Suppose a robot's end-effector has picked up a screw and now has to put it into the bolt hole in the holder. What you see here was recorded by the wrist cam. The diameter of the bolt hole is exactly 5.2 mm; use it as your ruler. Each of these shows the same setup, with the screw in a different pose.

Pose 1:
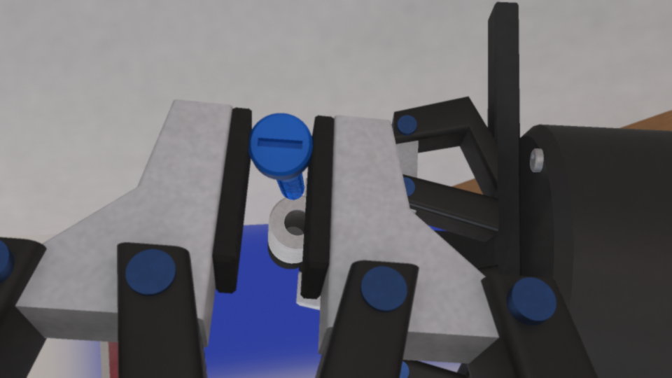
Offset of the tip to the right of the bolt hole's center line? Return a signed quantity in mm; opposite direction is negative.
-2

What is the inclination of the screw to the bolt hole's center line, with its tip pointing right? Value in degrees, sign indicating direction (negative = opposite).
+5

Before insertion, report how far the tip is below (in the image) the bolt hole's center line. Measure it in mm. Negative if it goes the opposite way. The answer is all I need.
-2

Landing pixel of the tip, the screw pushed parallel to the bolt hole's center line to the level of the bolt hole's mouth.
(288, 212)

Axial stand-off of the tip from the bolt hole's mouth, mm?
Hard to tell when looking along the axis: about 19 to 32 mm. A side view would help.

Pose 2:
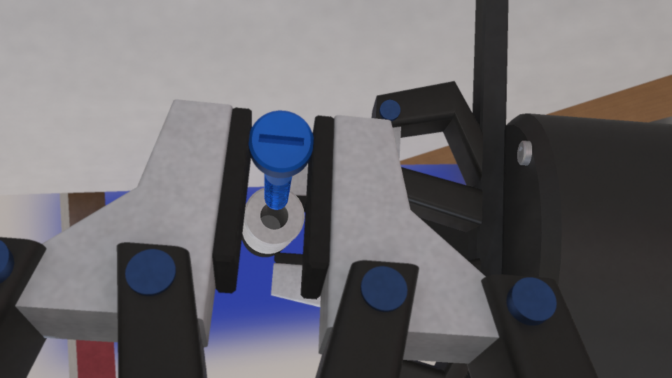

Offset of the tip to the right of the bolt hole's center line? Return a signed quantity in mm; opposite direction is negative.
-1

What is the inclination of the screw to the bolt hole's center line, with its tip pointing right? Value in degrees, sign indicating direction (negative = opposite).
+3

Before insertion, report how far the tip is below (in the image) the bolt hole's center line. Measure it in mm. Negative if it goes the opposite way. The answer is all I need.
-1

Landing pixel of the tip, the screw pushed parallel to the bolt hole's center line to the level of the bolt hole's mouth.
(271, 210)

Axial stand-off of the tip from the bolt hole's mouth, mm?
Hard to tell when looking along the axis: about 12 to 25 mm. A side view would help.

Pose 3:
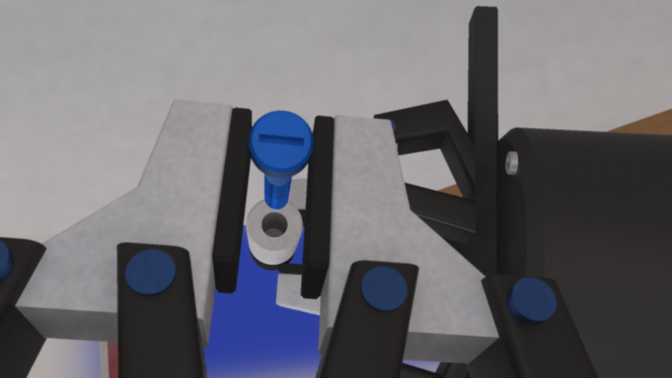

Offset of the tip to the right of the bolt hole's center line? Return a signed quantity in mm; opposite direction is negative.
0

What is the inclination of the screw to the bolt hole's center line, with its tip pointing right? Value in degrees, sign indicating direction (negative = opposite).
0

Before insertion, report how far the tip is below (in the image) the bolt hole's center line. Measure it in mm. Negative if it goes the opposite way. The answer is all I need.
0

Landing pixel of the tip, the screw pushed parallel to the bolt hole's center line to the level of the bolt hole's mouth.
(274, 223)

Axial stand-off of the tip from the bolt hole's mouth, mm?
Hard to tell when looking along the axis: about 21 to 35 mm. A side view would help.

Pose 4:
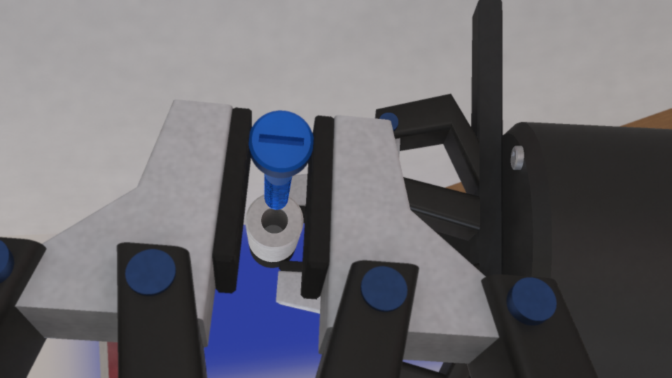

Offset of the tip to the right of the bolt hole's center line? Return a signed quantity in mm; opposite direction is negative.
0

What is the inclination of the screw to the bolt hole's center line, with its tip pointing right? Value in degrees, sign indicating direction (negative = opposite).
0

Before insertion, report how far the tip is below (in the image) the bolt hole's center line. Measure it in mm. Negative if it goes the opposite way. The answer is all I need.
0

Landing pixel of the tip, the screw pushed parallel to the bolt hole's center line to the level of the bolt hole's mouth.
(274, 220)

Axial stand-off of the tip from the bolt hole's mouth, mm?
Hard to tell when looking along the axis: about 18 to 31 mm. A side view would help.

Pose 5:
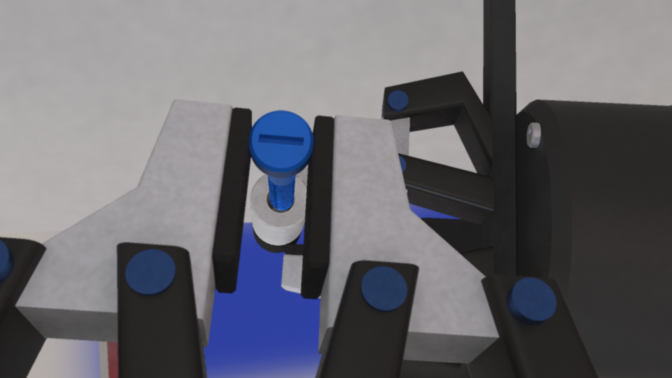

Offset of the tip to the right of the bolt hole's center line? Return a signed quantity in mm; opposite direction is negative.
0

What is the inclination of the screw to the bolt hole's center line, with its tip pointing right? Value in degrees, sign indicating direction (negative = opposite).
+2

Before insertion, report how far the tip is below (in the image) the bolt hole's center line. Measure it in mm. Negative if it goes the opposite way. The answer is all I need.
+3

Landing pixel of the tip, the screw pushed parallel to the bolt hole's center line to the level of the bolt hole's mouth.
(280, 214)

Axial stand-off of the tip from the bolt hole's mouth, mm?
Hard to tell when looking along the axis: about 12 to 24 mm. A side view would help.

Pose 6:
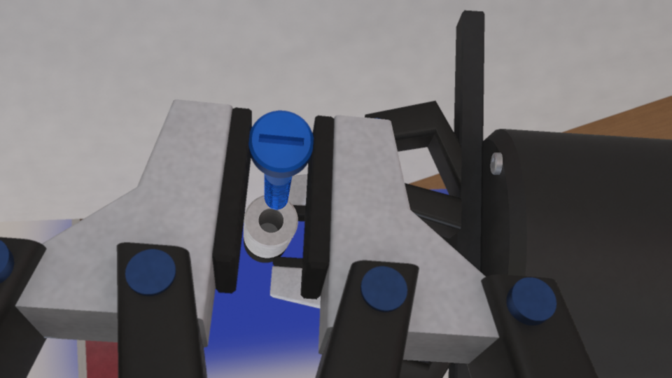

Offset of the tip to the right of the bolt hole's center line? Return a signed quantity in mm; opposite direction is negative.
0

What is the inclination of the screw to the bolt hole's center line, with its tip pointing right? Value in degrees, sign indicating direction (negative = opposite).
+2

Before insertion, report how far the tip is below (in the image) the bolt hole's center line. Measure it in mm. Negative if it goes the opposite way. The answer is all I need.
+1

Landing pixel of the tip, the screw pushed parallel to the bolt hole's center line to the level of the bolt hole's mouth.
(269, 225)

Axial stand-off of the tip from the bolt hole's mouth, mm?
Hard to tell when looking along the axis: about 27 to 41 mm. A side view would help.

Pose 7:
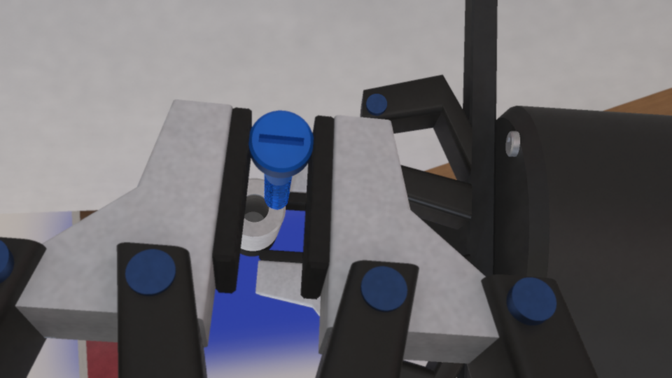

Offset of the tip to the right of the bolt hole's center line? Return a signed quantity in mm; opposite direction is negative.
+3

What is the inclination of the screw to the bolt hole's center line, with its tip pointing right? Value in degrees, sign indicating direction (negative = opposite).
+2

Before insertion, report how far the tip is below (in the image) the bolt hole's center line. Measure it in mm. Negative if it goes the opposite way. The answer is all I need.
0

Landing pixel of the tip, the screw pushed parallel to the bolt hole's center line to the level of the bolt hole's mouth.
(273, 210)

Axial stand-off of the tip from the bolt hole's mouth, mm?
Hard to tell when looking along the axis: about 10 to 23 mm. A side view would help.

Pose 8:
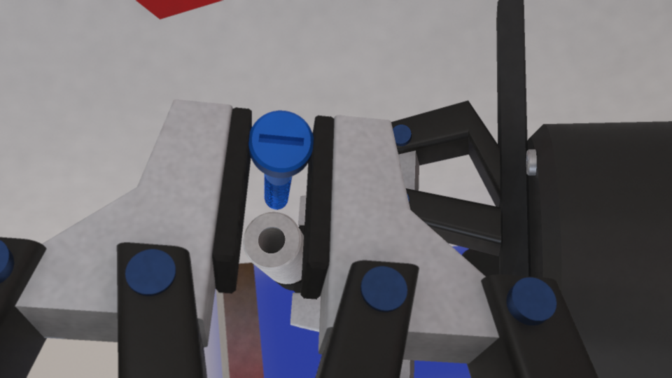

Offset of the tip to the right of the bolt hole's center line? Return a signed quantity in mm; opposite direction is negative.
+4

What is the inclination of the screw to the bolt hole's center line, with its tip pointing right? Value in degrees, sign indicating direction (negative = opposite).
-11

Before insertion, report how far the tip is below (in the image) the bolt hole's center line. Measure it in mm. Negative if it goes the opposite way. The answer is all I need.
-3

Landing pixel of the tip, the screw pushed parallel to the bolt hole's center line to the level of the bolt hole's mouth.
(292, 223)

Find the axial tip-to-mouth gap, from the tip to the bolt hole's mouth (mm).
18 mm
